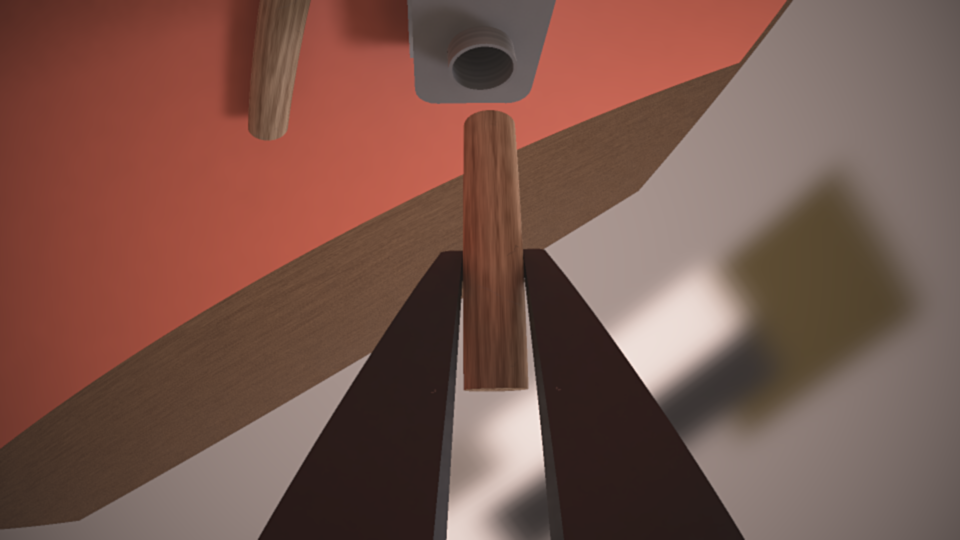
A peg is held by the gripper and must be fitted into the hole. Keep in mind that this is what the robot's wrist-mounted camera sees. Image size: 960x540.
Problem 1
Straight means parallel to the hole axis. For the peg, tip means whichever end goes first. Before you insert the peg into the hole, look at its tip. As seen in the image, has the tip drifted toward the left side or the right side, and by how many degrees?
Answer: The right side, 4.2 degrees
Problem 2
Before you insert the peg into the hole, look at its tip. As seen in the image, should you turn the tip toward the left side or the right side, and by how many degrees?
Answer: The left side, 4.2 degrees
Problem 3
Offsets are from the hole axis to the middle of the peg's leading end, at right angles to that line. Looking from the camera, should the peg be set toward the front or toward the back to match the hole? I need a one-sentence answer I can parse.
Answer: It should be set toward the front.
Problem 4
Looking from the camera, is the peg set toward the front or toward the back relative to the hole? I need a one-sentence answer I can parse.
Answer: It is set toward the back.
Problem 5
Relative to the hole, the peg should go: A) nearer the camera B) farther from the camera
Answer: A
